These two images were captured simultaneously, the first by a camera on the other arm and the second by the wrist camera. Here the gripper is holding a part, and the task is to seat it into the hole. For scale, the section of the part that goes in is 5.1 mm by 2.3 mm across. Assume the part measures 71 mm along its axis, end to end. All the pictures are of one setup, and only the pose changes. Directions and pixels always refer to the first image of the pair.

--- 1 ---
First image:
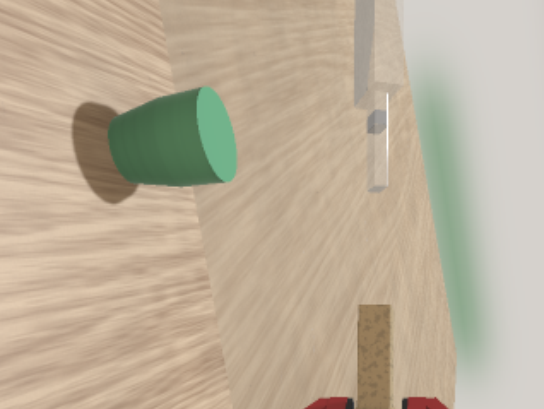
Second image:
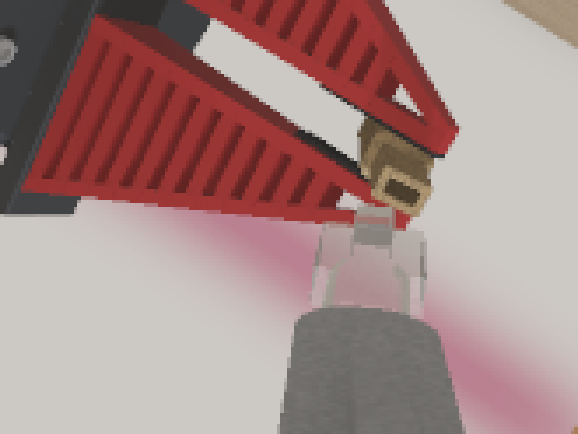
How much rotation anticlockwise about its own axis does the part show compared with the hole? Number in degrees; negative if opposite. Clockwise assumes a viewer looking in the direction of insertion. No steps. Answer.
21
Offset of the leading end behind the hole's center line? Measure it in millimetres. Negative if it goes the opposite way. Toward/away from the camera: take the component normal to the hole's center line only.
-5
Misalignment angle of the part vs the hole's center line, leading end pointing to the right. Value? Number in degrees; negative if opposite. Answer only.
0
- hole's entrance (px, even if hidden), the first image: (376, 307)
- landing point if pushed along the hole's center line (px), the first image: (376, 303)

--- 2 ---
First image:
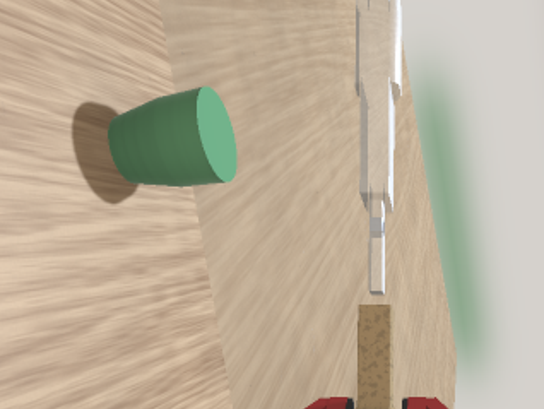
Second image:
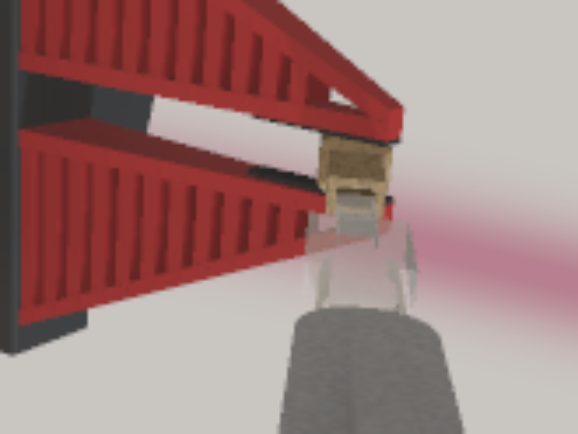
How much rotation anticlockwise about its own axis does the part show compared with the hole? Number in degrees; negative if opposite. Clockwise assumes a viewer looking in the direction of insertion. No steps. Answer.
0
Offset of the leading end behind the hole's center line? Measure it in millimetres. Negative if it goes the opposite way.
0
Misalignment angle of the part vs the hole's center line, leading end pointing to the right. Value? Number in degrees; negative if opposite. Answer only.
0
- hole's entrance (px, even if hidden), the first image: (376, 307)
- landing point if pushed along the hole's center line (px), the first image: (376, 307)

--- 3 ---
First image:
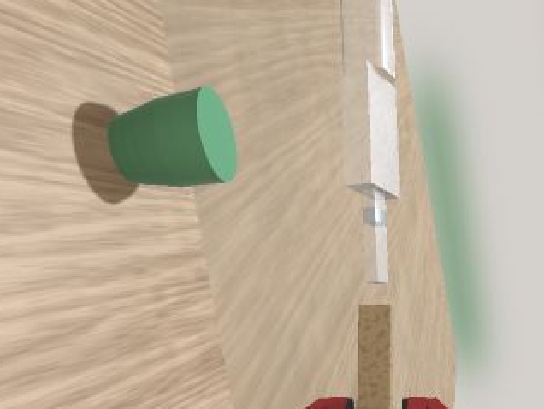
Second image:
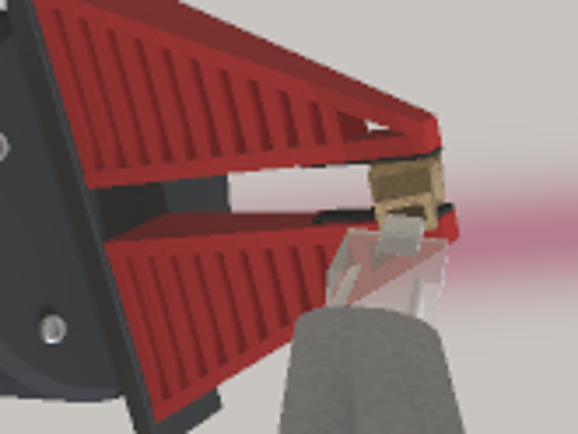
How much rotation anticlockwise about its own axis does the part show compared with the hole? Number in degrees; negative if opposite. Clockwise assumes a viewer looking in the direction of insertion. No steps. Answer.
-18
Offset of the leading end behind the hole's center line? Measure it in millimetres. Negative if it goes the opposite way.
0
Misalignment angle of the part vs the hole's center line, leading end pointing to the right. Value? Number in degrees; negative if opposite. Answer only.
2
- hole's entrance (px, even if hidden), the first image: (376, 307)
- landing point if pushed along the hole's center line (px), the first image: (376, 307)

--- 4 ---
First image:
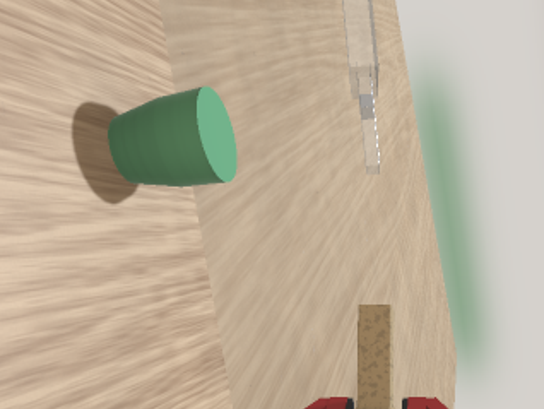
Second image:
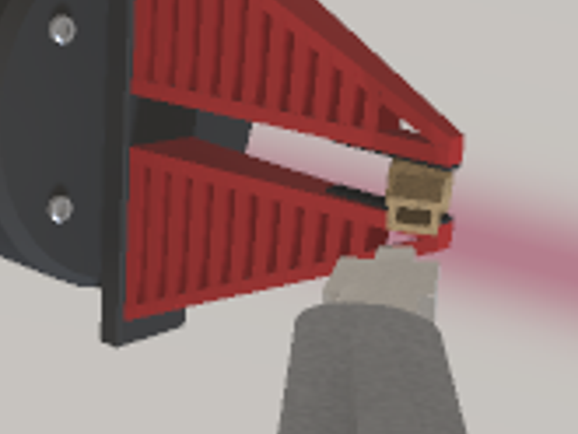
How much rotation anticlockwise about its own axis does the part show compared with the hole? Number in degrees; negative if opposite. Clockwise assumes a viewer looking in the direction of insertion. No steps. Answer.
5
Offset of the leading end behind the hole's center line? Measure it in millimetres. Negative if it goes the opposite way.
-1
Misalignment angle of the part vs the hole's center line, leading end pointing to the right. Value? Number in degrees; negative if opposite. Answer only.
6
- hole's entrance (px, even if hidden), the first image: (376, 307)
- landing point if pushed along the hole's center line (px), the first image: (371, 306)

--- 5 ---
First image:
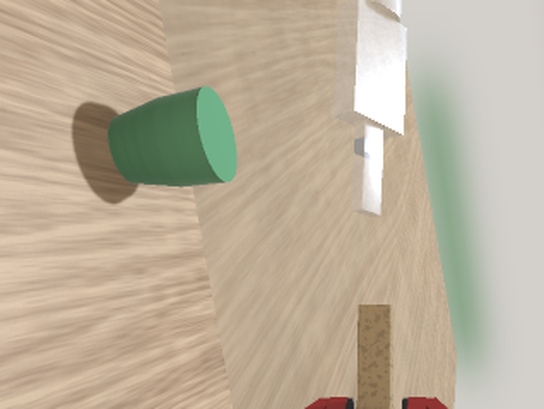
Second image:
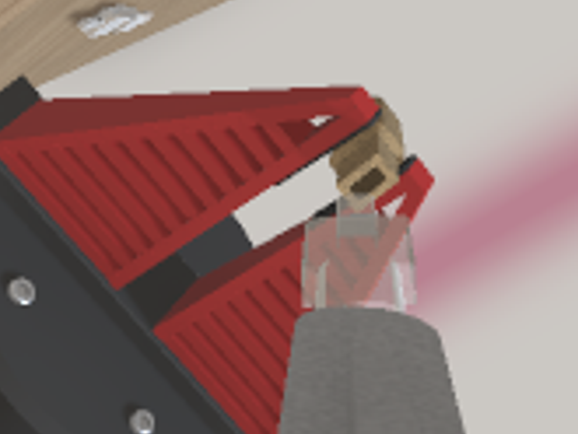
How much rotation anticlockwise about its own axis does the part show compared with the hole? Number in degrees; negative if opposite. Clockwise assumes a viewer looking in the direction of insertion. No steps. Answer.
-36
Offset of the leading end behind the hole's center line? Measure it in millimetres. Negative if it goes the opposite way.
0
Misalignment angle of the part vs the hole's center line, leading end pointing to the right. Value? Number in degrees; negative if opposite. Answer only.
-2
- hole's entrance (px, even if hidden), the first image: (376, 307)
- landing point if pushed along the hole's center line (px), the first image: (365, 307)

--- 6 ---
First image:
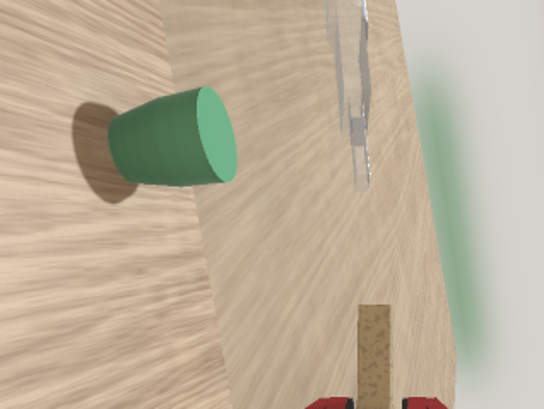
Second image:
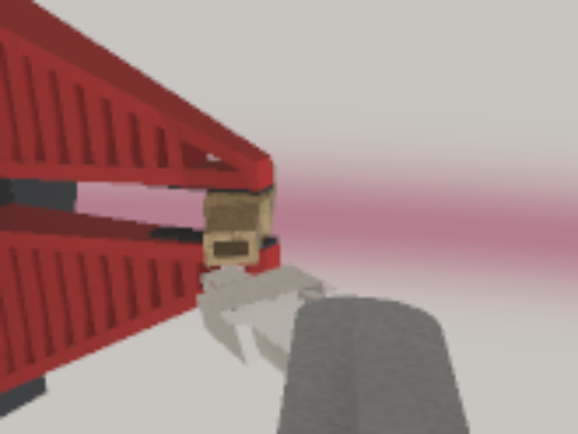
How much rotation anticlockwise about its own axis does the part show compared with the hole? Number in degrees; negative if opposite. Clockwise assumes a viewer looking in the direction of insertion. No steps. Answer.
10
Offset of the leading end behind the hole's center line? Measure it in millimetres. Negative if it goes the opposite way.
0
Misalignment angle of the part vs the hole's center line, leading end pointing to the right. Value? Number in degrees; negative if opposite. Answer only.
5
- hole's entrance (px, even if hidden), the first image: (376, 307)
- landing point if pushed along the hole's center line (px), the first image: (361, 307)
